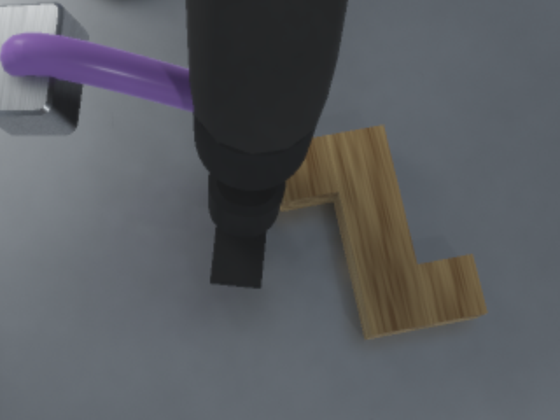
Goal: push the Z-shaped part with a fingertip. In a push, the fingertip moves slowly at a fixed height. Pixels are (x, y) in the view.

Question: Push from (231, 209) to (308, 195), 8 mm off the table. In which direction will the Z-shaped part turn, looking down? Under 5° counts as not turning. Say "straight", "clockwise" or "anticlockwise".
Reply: clockwise
